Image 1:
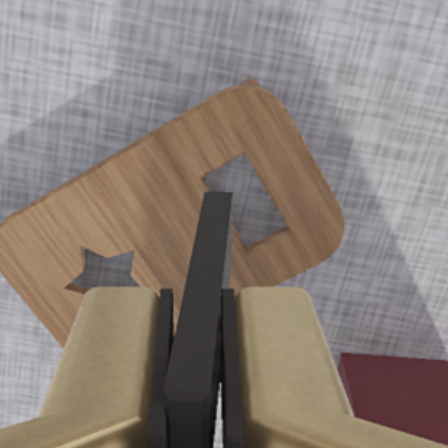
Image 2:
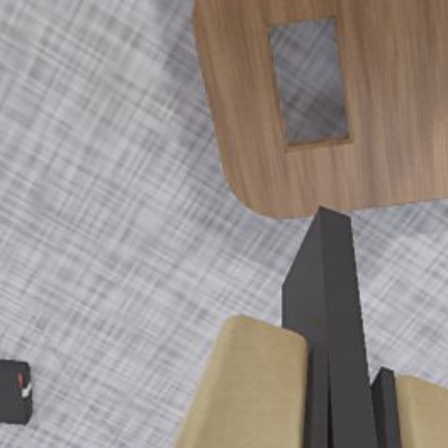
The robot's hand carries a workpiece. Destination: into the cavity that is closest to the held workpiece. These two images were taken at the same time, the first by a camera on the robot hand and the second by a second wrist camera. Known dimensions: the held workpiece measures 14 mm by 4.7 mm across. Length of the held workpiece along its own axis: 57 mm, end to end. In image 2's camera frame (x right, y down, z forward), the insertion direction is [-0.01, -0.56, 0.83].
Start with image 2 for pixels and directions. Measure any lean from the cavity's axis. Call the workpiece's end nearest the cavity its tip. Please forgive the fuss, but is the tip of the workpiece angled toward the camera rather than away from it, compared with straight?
Yes
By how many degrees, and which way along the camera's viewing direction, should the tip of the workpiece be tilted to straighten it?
3° away from the camera
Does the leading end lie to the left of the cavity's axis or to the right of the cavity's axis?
right
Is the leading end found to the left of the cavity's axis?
no
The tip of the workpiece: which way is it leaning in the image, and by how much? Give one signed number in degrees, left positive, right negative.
2°
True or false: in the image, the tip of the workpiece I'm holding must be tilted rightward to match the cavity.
True
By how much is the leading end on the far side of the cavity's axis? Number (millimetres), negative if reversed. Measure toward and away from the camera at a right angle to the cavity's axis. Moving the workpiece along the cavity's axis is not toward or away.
12
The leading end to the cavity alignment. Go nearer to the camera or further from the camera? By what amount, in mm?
12 mm nearer
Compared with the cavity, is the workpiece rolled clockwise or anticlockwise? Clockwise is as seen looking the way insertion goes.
clockwise
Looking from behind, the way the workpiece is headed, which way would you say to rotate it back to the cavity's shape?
Counterclockwise.
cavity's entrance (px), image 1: (245, 205)
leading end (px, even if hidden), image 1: (218, 229)
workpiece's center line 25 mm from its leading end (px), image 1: (207, 301)
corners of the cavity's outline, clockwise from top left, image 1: (199, 179), (244, 154), (290, 230), (246, 252)
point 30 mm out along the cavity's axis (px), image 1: (250, 273)
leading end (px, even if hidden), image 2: (315, 249)
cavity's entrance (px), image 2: (309, 86)
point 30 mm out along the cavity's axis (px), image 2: (305, 156)
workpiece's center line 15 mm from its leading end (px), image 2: (318, 310)
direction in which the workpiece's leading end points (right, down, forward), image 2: [-0.04, -0.61, 0.79]
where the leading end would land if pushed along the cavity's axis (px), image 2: (317, 156)
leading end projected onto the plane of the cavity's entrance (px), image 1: (218, 157)
